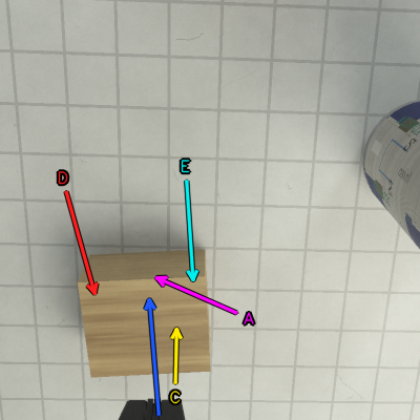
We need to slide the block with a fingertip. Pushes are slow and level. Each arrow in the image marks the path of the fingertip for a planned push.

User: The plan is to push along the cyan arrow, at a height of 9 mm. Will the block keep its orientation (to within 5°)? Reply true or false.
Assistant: false
